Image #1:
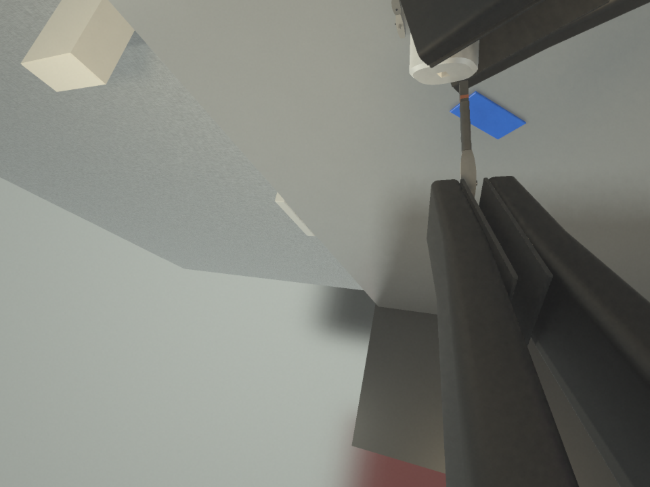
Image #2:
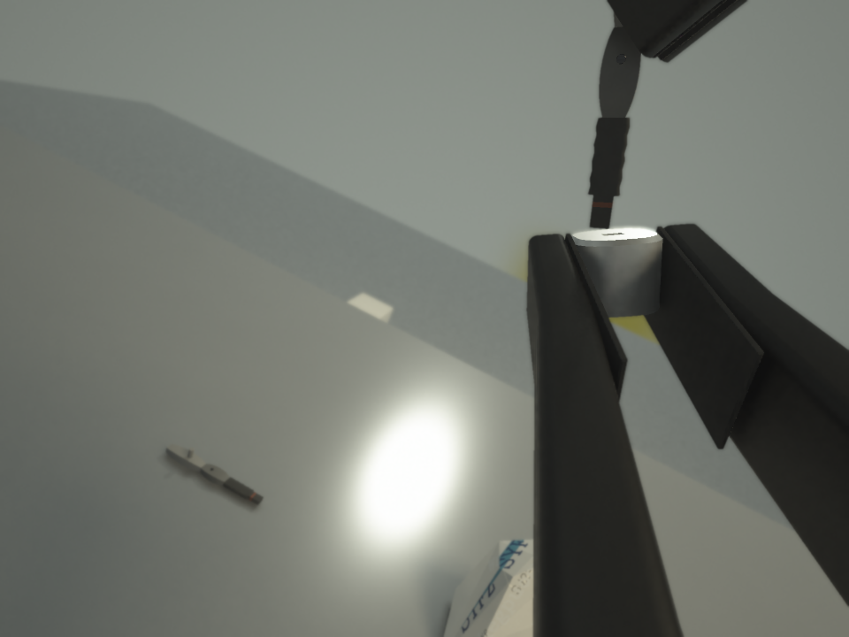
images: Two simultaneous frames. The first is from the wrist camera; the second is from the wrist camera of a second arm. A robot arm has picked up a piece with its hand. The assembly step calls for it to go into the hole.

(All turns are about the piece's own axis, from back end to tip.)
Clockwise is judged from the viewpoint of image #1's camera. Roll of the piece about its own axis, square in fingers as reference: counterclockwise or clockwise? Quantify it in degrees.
counterclockwise, 12°

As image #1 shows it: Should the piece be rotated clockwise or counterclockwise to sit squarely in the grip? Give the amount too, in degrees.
clockwise, 12°
